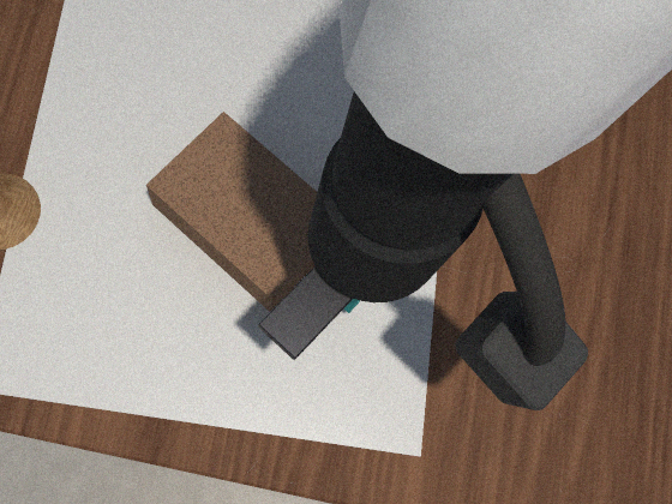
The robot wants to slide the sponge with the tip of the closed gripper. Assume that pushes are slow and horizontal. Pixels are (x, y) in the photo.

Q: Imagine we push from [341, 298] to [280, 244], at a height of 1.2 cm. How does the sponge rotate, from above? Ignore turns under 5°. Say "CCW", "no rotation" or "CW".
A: no rotation
